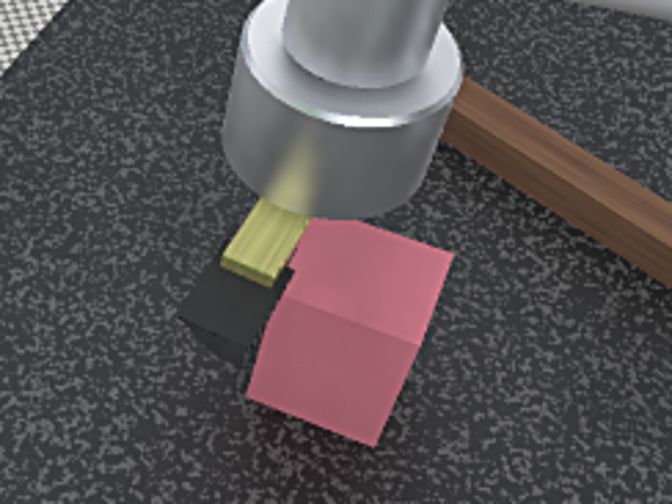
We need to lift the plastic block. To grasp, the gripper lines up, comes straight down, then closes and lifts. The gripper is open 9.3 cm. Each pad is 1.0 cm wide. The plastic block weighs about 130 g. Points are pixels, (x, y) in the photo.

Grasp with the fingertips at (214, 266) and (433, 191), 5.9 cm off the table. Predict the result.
It slips out as the fingers close.
